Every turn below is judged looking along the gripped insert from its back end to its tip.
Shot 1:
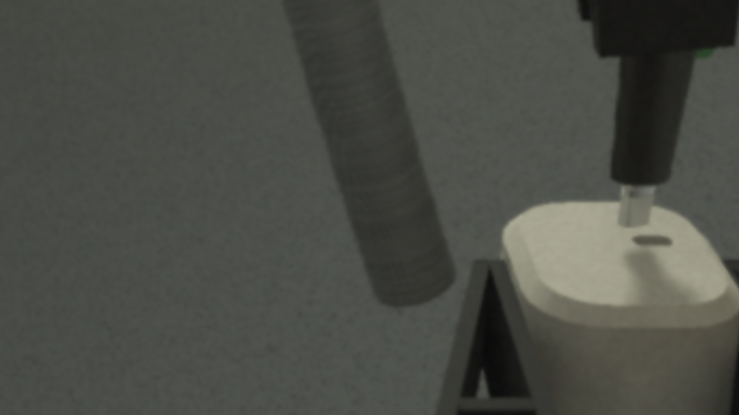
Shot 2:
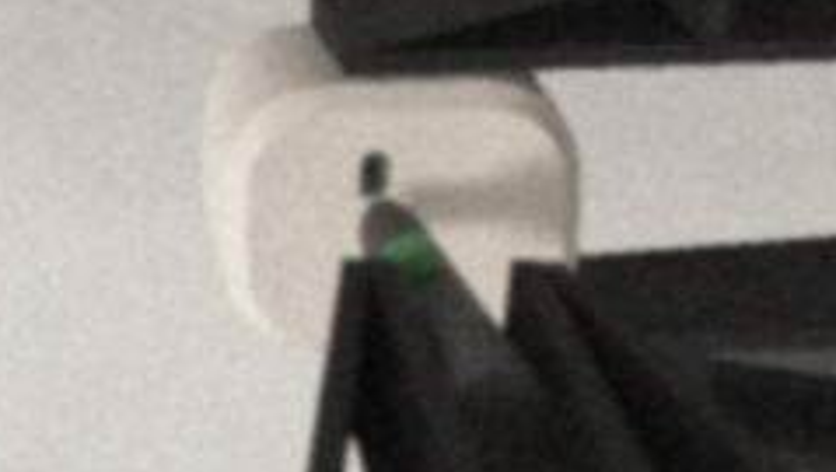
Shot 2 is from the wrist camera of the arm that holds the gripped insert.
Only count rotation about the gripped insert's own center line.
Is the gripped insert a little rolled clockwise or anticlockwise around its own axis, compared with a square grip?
Anticlockwise

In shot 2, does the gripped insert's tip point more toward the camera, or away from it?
Away
